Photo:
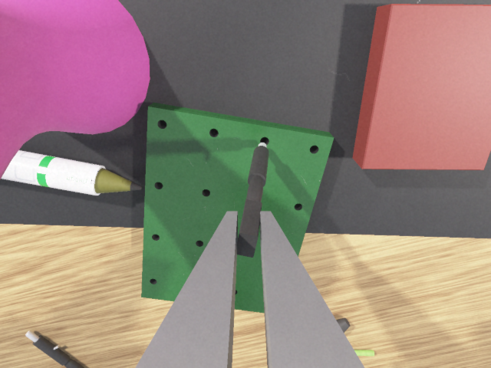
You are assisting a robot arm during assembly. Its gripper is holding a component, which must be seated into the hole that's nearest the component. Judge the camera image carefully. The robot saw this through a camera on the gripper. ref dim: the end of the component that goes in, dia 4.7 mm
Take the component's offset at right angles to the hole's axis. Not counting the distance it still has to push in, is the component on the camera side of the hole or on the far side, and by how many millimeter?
On the far side, 1.0 mm.
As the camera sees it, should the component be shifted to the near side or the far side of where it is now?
the near side
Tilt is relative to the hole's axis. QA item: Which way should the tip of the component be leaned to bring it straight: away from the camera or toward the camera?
The tip should be leaned 3° away from the camera.
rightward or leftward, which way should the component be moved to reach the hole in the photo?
rightward
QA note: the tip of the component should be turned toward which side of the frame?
Left
